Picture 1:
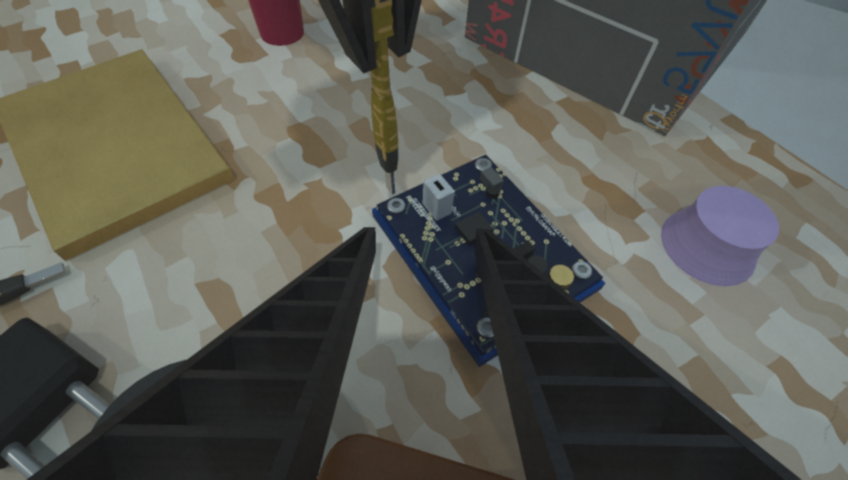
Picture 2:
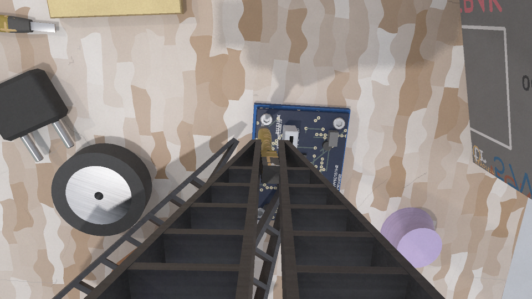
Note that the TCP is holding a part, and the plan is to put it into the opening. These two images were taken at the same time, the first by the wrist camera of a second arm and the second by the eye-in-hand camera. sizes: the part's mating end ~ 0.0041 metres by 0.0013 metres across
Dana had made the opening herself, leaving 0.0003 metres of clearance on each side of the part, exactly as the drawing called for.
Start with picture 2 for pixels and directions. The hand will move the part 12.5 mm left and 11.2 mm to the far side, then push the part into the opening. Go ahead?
No. That move goes the wrong way. Tilt the part's back end 3° to the far side, pivoting on its tip. Move the part 12.5 mm right and 11.2 mm to the far side. Then guide it straight in.
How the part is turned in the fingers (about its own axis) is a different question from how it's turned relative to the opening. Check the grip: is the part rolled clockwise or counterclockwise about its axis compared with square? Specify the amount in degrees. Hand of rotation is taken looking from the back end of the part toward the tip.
2° clockwise
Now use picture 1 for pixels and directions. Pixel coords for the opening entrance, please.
[438, 185]
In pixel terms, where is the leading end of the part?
[390, 190]
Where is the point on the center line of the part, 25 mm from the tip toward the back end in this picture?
[385, 133]
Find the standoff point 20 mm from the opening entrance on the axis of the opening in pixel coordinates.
[442, 143]
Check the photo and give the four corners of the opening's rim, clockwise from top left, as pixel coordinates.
[433, 182], [437, 180], [444, 188], [440, 191]
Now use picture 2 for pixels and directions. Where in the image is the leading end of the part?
[262, 127]
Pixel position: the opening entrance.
[291, 140]
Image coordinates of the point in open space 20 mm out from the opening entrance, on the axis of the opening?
[296, 153]
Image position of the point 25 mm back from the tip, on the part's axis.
[264, 139]
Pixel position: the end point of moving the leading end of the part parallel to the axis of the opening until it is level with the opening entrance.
[262, 127]
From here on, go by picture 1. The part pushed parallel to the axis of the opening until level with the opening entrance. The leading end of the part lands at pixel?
[390, 191]
